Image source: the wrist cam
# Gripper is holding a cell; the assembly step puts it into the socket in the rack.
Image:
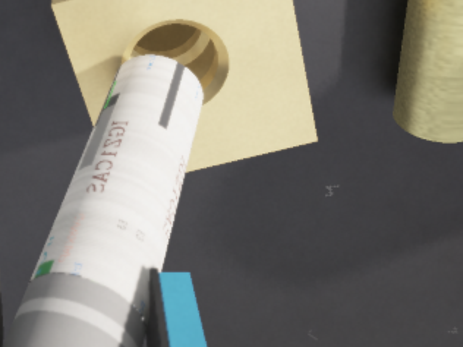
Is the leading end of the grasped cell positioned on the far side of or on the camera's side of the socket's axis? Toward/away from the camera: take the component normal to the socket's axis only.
far side

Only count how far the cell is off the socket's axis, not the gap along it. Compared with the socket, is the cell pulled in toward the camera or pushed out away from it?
Pushed out

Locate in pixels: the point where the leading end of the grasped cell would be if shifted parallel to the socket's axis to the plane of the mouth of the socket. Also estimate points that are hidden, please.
(155, 78)

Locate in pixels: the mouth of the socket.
(174, 68)

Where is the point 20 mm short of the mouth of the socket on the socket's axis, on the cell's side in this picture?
(190, 123)

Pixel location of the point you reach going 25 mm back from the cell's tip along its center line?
(127, 182)

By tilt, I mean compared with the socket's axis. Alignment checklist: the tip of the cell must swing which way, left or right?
left

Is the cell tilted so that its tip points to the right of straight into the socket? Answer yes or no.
yes

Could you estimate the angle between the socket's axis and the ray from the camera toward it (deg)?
31

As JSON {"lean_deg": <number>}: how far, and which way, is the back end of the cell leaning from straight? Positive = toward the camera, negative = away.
{"lean_deg": -6}

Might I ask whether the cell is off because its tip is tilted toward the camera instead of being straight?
Yes

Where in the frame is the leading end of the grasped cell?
(158, 89)

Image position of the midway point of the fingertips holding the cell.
(74, 301)
